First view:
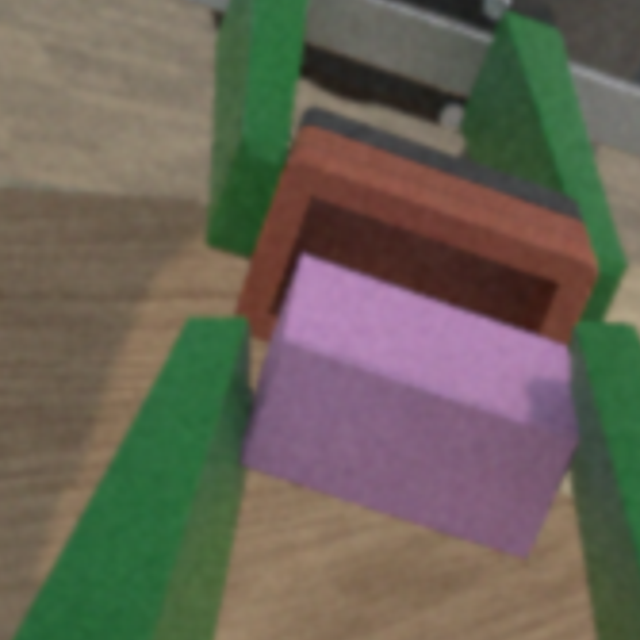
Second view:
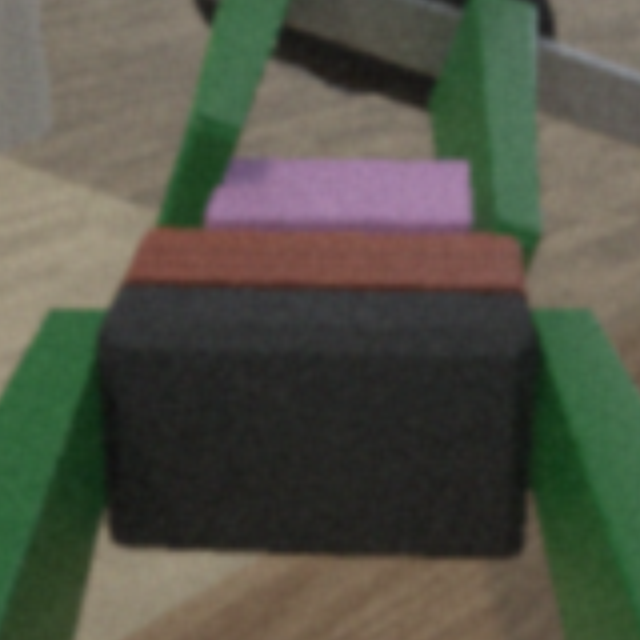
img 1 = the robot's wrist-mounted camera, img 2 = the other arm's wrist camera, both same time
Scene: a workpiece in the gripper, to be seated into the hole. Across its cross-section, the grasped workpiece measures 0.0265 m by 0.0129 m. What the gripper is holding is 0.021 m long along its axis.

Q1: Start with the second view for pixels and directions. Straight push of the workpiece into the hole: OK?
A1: Yes. It's lined up and straight, so push it straight in.
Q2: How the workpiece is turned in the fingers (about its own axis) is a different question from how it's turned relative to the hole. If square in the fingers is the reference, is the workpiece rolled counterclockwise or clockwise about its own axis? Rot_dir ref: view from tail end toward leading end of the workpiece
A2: clockwise
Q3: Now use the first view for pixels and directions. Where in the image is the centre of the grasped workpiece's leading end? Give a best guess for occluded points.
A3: x=412, y=358
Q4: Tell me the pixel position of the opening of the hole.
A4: x=413, y=298
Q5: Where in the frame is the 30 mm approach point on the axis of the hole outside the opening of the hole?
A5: x=410, y=420
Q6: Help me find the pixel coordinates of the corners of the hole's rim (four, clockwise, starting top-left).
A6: x=311, y=195, x=560, y=283, x=511, y=397, x=268, y=313
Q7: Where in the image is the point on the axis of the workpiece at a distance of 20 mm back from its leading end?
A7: x=408, y=450
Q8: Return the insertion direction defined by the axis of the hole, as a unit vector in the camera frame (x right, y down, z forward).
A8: [0.00, -0.26, 0.97]
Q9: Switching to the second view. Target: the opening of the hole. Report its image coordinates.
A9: x=329, y=337
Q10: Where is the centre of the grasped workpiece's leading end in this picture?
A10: x=337, y=278
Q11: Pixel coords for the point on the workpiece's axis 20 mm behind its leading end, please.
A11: x=347, y=215
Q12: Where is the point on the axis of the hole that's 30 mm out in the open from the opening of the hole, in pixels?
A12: x=344, y=231
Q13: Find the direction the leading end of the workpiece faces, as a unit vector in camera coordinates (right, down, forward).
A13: [-0.06, 0.24, -0.97]
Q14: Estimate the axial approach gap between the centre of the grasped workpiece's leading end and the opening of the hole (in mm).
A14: 15.8 mm
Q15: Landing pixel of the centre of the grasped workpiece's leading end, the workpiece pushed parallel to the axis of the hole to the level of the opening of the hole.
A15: x=329, y=338
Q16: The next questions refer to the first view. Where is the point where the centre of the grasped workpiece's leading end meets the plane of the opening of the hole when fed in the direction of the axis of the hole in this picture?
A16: x=413, y=299
